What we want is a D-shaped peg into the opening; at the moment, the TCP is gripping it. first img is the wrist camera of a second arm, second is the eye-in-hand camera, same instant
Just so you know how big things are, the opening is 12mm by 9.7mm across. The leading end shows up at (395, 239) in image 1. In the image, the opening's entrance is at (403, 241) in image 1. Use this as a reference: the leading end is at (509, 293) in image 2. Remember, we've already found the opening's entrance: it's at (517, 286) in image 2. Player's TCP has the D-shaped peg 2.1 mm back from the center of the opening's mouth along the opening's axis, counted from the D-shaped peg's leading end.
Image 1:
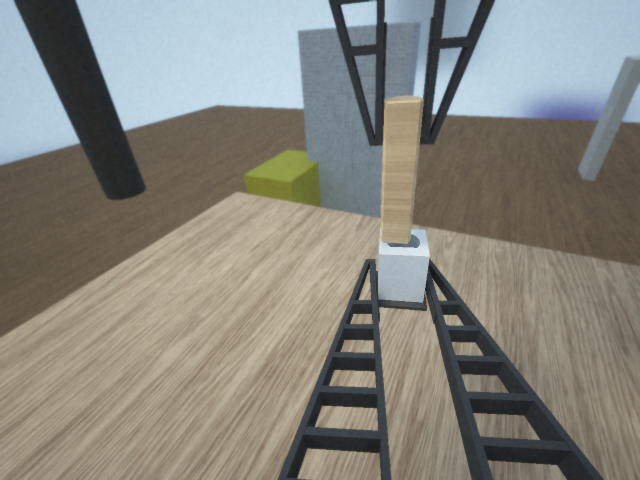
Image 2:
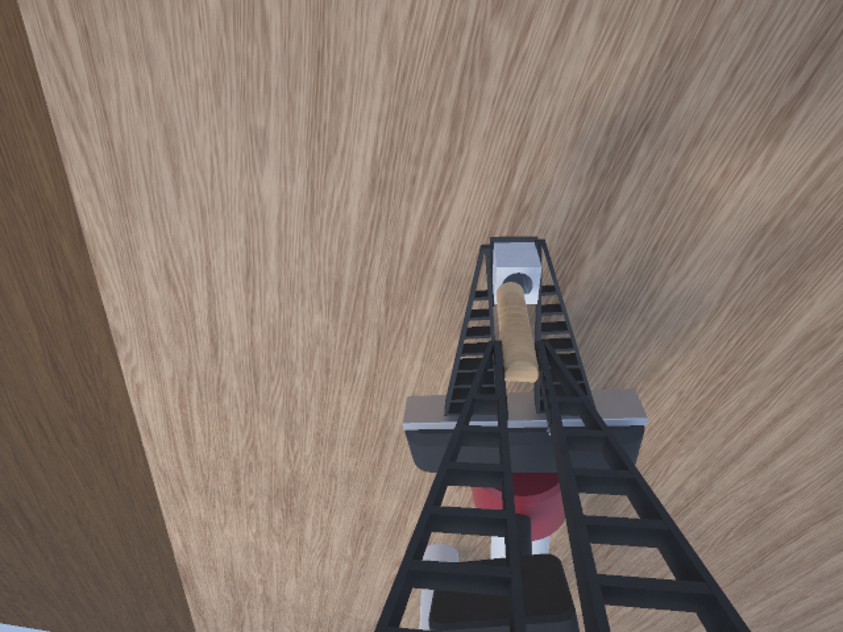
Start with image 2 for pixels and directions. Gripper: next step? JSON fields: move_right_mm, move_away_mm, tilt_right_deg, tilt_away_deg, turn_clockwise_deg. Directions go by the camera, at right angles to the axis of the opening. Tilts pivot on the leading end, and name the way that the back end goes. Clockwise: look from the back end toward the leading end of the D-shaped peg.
{"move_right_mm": 3.3, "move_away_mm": -1.2, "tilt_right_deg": 0, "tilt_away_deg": 0, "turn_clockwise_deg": -3}
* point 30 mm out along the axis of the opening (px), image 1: (409, 161)
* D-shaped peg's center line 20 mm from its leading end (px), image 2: (514, 323)
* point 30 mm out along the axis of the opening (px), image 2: (525, 332)
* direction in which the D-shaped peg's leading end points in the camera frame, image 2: [0.10, -0.58, 0.81]
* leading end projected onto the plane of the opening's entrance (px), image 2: (509, 290)
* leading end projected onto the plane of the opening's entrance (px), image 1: (394, 243)
